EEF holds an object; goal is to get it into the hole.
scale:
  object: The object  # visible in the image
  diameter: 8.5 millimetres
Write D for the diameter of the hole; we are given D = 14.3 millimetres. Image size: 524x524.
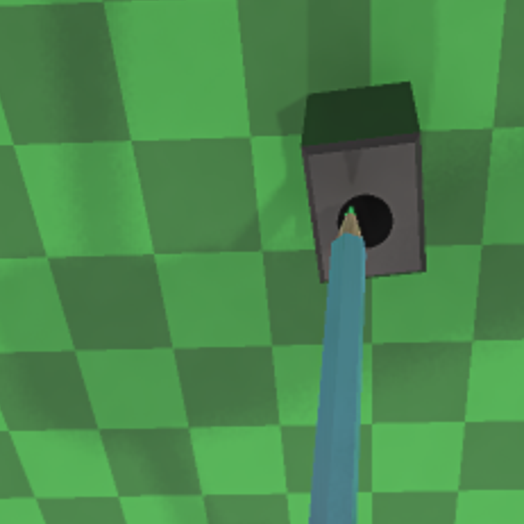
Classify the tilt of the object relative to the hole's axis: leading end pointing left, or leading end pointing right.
Right
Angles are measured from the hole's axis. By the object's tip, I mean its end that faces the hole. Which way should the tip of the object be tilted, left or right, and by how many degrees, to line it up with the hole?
Left, 2 degrees
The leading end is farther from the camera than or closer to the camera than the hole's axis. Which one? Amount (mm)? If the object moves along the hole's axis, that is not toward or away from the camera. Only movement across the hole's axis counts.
5.5 mm closer
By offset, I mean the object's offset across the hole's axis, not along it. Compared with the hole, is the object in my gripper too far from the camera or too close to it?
It's too close to the camera.
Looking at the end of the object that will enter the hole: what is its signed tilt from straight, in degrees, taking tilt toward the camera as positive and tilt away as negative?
8°
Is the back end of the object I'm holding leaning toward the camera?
No.
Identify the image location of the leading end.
(351, 208)
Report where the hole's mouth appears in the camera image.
(365, 222)
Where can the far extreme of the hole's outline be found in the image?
(365, 248)
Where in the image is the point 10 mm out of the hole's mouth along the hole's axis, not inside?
(365, 239)
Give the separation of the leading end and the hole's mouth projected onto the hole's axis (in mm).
4.5
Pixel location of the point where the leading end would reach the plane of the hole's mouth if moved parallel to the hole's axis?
(351, 201)
